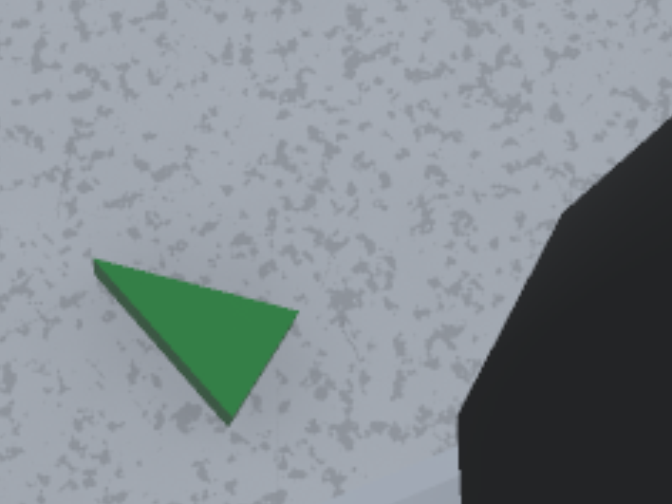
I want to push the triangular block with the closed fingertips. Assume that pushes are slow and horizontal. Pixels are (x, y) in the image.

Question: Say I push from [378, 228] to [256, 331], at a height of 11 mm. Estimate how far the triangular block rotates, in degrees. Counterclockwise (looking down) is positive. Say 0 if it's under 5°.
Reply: -39
